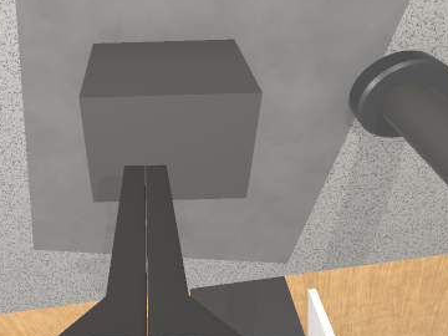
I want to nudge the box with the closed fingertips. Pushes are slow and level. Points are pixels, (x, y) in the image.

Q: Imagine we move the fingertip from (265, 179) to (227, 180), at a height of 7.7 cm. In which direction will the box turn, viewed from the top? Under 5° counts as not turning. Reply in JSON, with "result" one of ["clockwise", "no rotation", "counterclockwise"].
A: {"result": "clockwise"}
